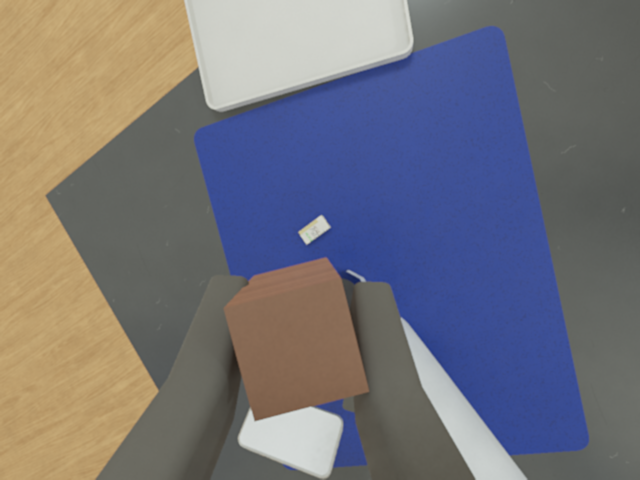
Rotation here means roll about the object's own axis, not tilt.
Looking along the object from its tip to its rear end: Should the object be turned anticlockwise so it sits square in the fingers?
yes
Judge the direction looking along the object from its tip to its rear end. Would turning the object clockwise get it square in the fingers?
no
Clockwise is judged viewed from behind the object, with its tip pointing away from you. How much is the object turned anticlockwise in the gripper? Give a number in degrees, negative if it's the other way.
17
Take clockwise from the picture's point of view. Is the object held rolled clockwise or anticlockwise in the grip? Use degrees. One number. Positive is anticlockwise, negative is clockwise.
17
